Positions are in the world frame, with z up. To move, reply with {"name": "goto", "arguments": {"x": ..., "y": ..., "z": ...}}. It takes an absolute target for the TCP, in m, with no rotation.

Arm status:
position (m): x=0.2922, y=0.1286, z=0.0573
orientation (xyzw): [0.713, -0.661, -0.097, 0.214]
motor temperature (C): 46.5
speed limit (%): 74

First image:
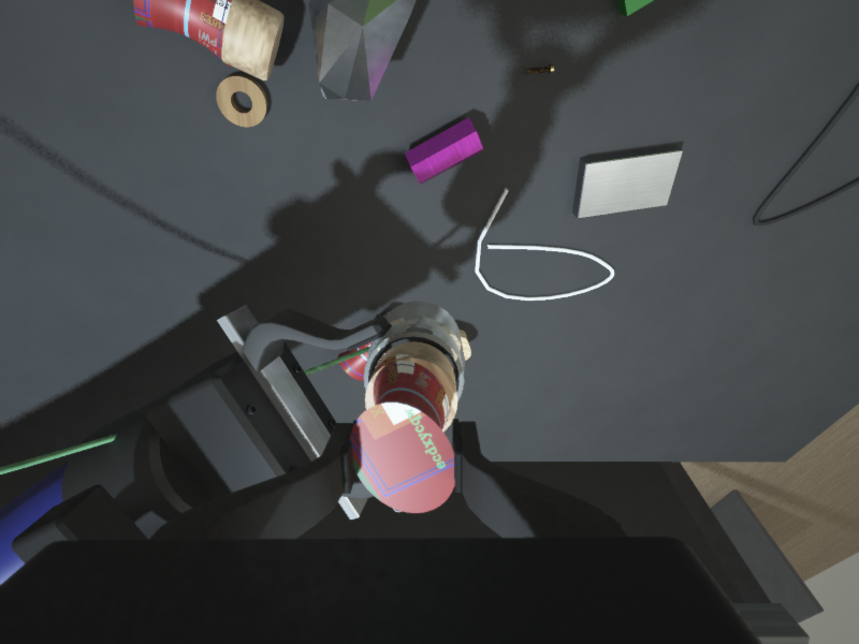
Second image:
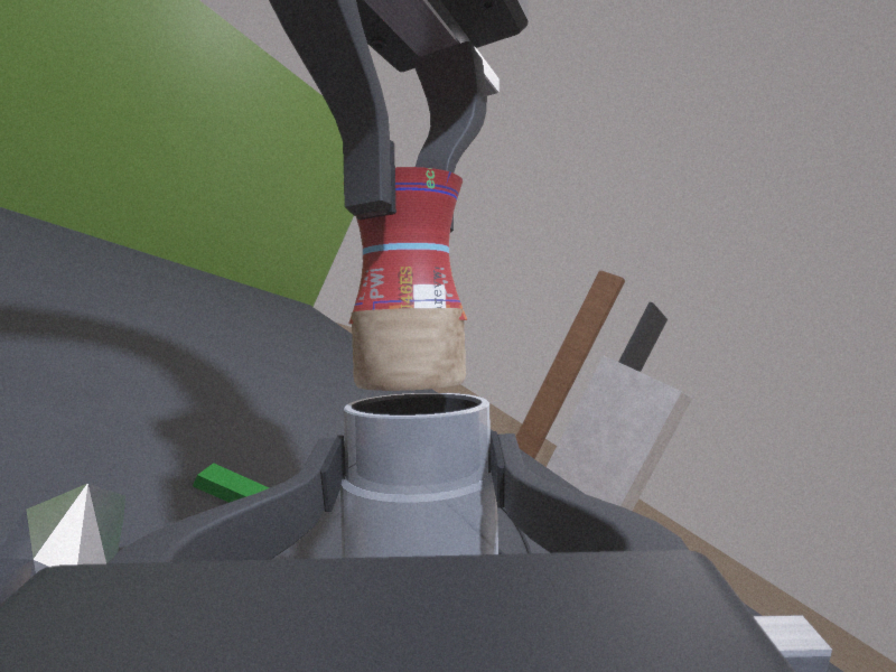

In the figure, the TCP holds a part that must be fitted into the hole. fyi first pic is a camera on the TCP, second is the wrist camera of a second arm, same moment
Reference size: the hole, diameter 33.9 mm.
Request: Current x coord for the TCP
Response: 0.2922
